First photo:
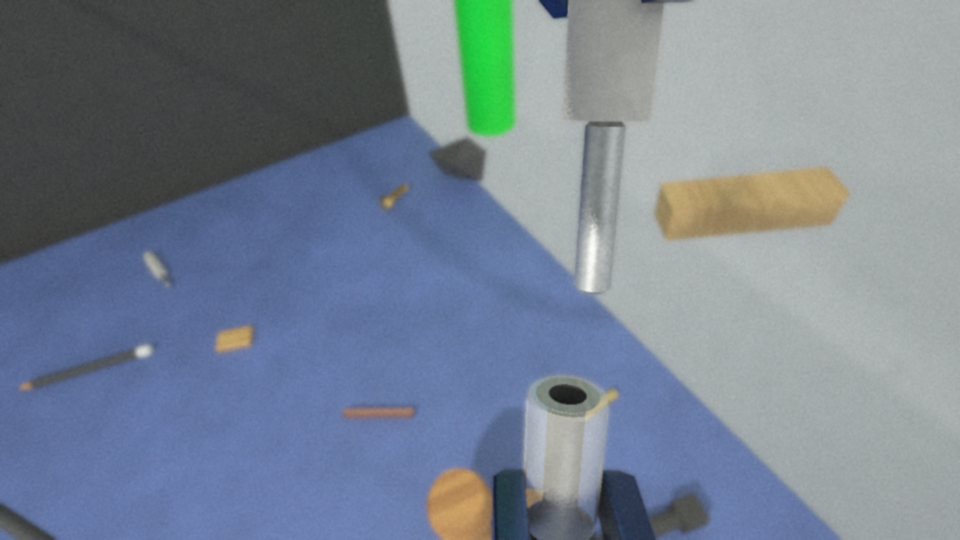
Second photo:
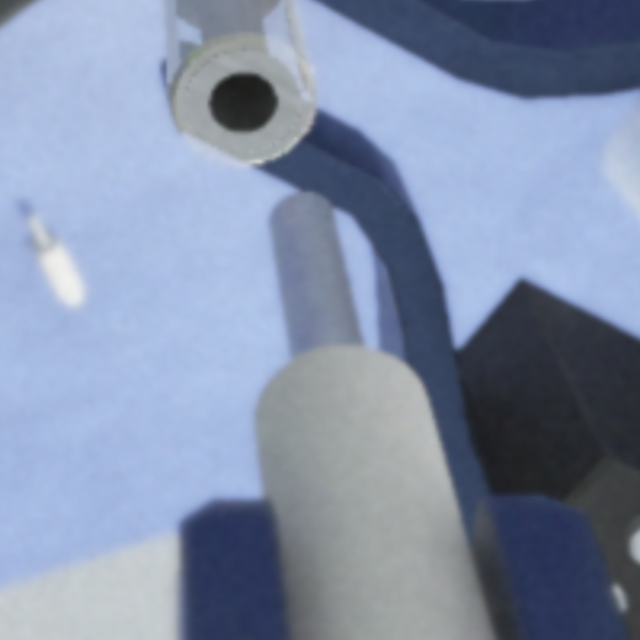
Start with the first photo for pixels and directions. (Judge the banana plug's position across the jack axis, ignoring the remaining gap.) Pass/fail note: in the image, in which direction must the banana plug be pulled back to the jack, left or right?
Left
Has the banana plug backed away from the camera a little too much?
No
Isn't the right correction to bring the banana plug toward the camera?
No
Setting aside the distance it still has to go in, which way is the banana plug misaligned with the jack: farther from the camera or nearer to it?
Nearer
